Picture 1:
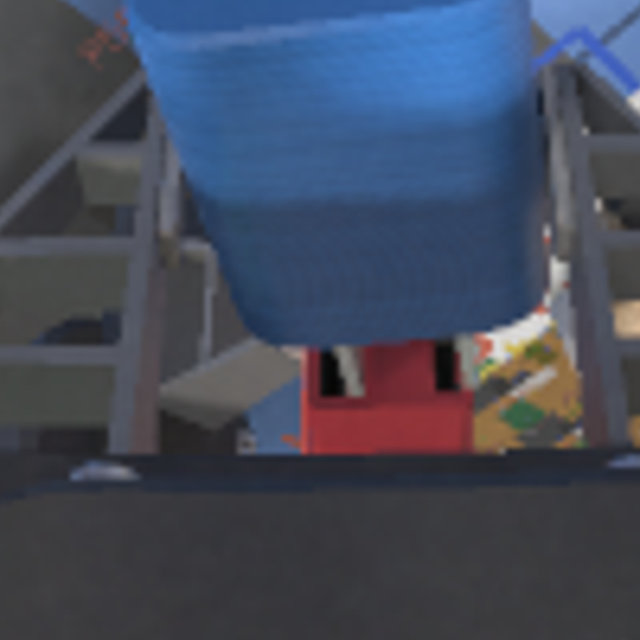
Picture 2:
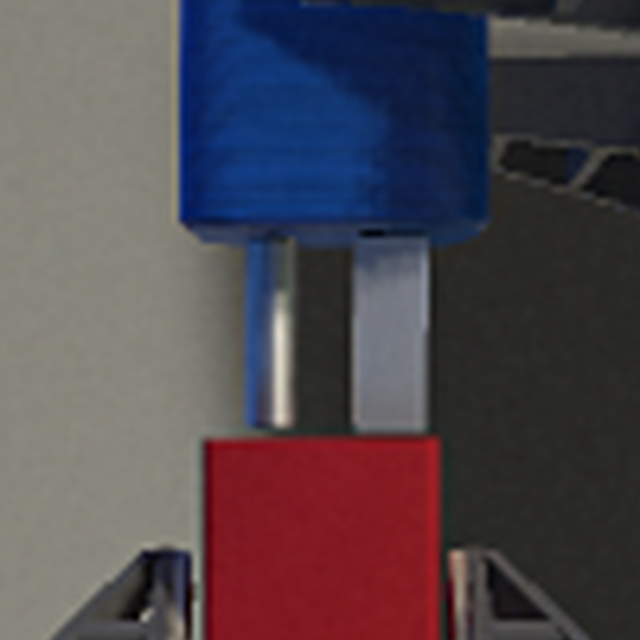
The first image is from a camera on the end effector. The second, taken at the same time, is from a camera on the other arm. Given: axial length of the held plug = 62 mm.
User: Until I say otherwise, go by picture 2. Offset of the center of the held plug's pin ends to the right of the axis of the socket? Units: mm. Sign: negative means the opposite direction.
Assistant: 1.2
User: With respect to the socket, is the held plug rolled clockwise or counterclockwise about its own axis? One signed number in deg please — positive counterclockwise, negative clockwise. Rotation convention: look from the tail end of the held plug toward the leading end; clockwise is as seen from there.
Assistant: 0
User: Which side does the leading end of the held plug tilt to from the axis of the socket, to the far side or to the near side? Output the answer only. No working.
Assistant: far side
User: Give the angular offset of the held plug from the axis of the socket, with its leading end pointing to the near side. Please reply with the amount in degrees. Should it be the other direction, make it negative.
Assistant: -8
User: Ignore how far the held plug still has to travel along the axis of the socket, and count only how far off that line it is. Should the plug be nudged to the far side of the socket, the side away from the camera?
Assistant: No
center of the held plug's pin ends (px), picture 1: (412, 330)
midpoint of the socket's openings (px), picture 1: (388, 328)
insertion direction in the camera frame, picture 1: [0.00, 0.66, 0.75]
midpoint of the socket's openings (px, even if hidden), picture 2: (320, 443)
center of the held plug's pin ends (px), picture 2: (333, 428)
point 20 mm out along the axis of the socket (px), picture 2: (320, 231)
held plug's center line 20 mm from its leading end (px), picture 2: (333, 217)
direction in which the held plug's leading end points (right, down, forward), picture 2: [0.00, 0.98, 0.22]
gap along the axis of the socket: 1.5 mm
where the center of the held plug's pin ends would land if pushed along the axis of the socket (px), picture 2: (333, 444)
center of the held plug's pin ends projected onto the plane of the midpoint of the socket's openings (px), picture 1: (412, 337)
